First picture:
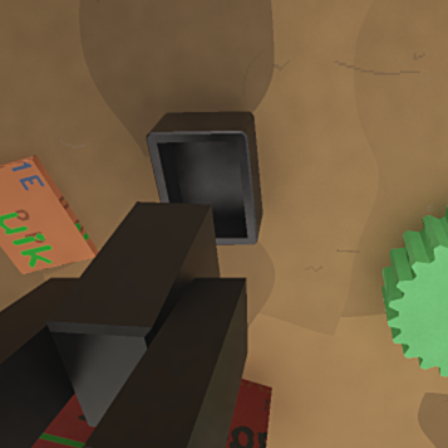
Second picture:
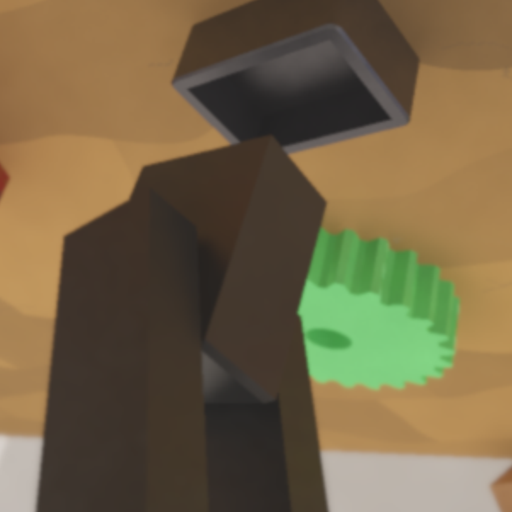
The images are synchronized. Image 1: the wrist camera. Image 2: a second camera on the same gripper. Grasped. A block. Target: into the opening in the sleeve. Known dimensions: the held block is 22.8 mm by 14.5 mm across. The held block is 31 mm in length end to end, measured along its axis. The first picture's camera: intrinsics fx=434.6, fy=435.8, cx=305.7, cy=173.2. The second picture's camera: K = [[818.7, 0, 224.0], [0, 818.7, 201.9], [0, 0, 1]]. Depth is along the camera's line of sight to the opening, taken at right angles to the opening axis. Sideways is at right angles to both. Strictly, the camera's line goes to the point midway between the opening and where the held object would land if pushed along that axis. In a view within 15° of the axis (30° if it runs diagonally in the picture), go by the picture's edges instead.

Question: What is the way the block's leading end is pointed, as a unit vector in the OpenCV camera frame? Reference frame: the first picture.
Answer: [0.07, -0.49, 0.87]
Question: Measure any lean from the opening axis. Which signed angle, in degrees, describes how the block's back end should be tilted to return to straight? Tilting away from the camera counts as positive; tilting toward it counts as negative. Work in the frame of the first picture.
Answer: -1.5°
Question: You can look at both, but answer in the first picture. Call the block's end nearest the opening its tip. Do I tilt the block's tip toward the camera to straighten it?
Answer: No.
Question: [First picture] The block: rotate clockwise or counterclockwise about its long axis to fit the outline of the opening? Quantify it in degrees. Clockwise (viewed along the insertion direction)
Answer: counterclockwise, 1.5°
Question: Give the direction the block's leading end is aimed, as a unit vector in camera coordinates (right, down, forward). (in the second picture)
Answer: [0.28, -0.79, 0.54]
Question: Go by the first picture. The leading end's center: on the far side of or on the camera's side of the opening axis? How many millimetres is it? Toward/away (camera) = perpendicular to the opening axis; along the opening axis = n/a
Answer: far side, 4.7 mm
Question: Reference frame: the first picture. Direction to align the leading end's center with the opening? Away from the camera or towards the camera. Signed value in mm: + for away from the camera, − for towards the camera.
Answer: -4.7
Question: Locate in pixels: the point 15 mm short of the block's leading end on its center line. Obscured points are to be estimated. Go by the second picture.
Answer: (203,267)
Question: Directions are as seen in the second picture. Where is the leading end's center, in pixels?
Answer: (234,178)
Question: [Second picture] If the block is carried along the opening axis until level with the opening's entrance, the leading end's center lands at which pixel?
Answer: (256,103)
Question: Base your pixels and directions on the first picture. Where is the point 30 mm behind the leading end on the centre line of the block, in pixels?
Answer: (117,379)
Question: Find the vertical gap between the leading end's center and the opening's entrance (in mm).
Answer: 14.0 mm
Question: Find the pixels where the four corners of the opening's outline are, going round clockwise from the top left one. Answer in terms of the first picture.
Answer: (156,142), (236,141), (248,238), (176,239)
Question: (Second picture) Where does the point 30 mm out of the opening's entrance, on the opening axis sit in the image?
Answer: (239,281)
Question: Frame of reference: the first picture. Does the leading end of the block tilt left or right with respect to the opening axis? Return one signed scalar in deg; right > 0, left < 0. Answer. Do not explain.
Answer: 2.6
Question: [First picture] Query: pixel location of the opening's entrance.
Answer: (204,193)
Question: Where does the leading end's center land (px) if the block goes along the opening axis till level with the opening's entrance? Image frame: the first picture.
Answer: (199,209)
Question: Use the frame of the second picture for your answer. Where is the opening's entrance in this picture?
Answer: (287,103)
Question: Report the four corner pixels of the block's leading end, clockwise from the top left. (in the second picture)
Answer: (152,163), (271,135), (320,194), (203,215)
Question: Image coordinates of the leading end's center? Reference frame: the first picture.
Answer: (183,247)
